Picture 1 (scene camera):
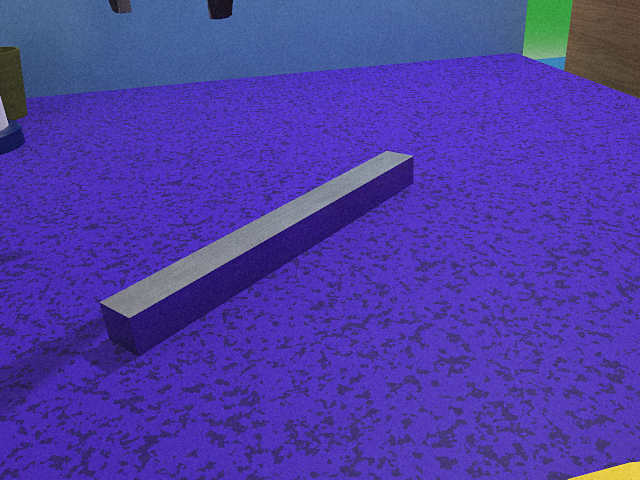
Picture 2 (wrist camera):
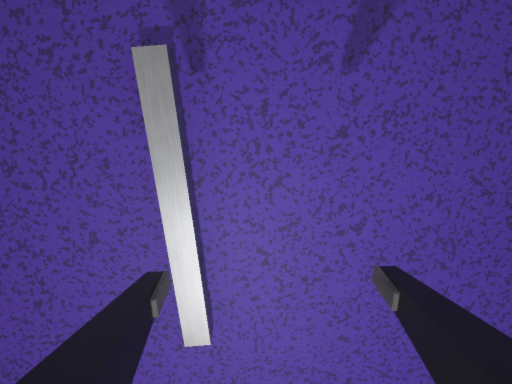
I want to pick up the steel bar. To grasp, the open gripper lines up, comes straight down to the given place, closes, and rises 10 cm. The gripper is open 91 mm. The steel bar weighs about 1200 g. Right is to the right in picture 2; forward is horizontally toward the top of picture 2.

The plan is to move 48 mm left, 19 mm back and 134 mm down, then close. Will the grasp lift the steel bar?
Yes

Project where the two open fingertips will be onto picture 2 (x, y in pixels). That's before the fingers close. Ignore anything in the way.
[154, 211] and [257, 209]

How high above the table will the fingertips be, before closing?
9 mm
